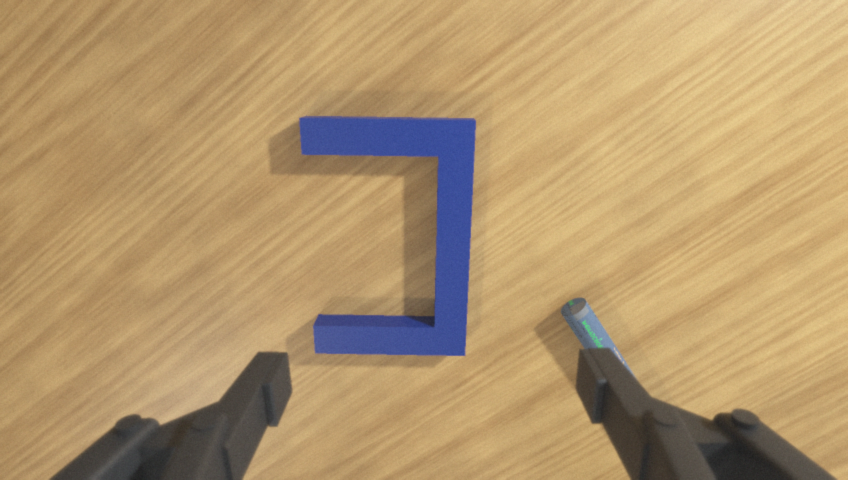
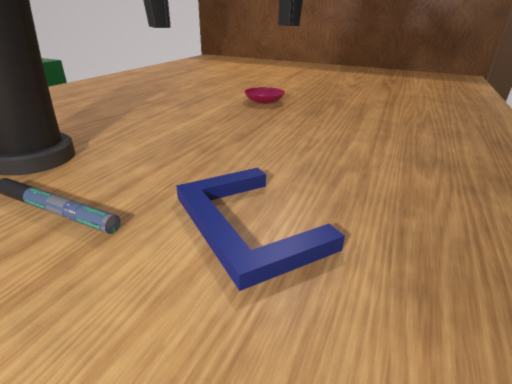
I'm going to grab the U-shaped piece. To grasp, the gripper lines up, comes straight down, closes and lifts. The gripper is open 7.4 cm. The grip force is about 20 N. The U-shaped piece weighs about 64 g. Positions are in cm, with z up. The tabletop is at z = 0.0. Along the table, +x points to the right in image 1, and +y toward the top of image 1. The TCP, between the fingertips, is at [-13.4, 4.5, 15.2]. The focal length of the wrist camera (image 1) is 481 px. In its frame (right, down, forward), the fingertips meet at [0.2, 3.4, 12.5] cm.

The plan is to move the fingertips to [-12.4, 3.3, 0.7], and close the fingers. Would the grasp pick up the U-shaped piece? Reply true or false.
true
